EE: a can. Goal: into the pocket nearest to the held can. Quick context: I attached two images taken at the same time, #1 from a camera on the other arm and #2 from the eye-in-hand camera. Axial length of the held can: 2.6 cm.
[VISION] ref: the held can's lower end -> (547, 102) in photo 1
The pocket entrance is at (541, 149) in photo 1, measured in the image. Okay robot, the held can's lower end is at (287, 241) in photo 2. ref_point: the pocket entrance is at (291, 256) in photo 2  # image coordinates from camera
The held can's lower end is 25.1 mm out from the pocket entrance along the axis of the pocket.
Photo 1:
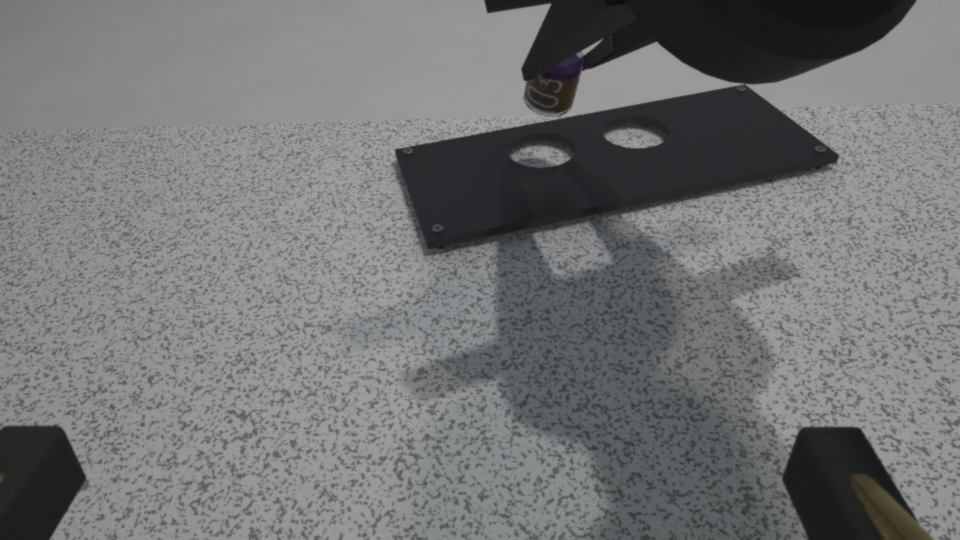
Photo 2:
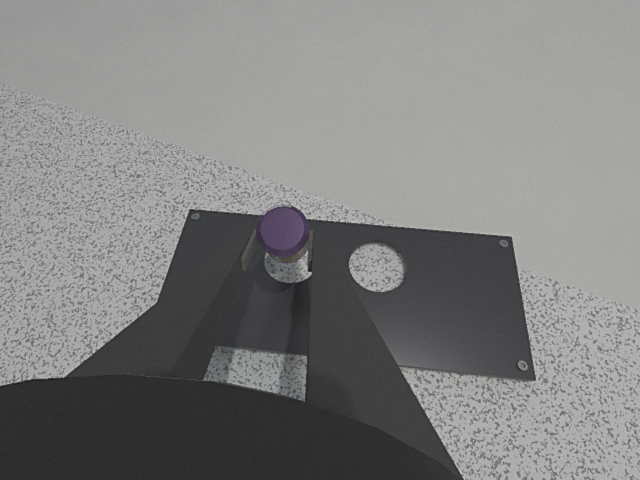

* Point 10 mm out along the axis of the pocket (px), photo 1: (541, 129)
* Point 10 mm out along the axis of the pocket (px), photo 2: (290, 247)
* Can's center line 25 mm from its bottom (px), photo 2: (282, 229)
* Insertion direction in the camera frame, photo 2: [0.02, 0.49, 0.87]
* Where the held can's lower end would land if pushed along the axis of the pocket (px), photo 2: (292, 264)
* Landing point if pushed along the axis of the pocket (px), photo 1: (547, 154)

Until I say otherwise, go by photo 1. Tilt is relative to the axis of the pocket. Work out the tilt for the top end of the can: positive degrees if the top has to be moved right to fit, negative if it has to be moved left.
-9°

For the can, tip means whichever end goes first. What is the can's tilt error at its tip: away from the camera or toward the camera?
The tip is off by 15° away from the camera.

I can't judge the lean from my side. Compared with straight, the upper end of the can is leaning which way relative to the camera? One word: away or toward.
toward

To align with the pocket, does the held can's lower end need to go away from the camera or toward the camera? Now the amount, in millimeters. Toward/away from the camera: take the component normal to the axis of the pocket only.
Away, 4.4 mm

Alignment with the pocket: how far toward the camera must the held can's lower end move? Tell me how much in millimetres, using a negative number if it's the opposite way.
-4.4

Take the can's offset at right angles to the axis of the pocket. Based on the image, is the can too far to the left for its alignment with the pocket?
No

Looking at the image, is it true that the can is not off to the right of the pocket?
No
